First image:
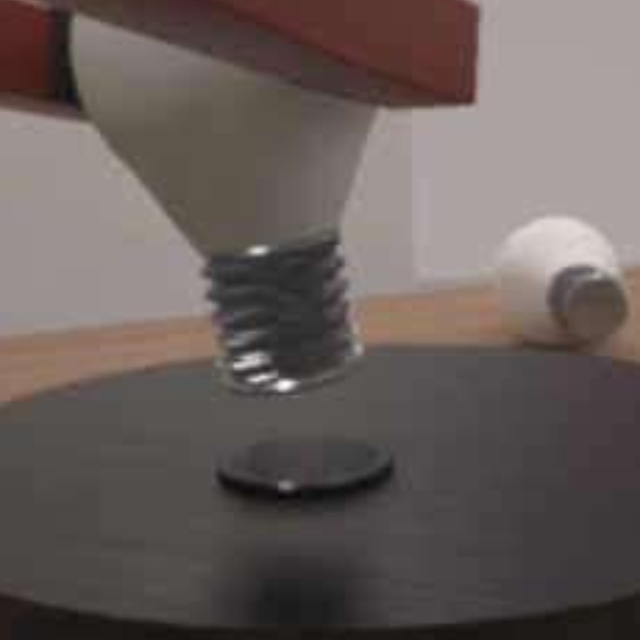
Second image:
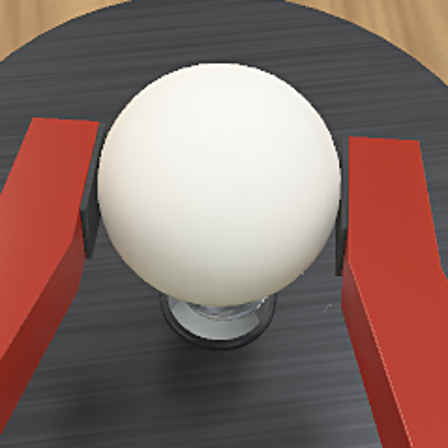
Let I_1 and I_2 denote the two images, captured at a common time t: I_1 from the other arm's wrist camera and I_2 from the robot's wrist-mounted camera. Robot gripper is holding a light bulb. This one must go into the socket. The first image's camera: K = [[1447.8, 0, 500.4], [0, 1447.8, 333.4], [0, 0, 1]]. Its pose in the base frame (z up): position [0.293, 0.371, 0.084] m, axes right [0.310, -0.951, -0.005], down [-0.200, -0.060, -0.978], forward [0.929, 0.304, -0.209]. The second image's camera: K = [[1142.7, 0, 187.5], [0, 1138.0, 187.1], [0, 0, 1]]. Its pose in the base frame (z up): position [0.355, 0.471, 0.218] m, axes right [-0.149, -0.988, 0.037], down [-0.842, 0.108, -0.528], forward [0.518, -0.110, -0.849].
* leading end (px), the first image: (293, 373)
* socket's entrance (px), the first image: (305, 457)
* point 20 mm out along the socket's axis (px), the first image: (300, 293)
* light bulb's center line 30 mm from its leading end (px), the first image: (245, 119)
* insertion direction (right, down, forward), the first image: [0.01, 0.98, 0.21]
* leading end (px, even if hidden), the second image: (223, 275)
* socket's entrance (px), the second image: (218, 292)
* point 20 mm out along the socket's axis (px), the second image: (225, 238)
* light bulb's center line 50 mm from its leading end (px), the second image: (216, 145)
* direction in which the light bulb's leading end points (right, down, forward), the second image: [0.05, 0.41, 0.91]
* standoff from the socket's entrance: 10.9 mm
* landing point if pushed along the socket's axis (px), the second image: (219, 303)
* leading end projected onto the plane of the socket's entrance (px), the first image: (296, 462)
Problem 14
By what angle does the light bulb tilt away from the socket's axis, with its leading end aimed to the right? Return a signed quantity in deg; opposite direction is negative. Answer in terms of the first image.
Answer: 8.1
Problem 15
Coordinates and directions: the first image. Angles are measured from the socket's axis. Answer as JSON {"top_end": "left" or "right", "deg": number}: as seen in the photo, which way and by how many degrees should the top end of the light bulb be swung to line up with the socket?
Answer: {"top_end": "right", "deg": 8.1}
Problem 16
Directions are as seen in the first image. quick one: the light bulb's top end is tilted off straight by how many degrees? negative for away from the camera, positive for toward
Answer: +3.3°
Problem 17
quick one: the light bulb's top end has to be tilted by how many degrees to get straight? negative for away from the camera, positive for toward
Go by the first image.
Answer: -3.3°
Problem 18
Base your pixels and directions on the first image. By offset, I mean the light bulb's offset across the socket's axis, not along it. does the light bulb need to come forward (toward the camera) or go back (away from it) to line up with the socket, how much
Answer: back, 1.9 mm
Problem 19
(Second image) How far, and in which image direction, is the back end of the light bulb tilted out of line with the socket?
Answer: 3.7° to the left
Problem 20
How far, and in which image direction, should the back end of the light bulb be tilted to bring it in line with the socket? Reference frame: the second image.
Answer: 3.7° to the right
